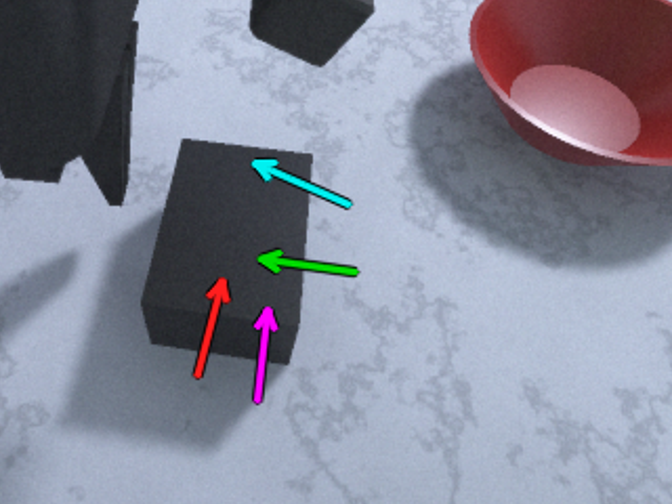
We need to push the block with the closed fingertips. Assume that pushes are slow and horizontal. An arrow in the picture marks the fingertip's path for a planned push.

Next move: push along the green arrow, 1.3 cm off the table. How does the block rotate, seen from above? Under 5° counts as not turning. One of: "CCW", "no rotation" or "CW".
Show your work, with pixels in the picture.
The push goes from [355, 272] to [261, 259].
In the picture, it goes mostly left.
The center of mass is at [233, 247]. Projected to the push's height, it's at [233, 255].
The push's line passes through the center of mass.
Pushing left, through the center of mass, slides it with almost no turn.
Answer: no rotation
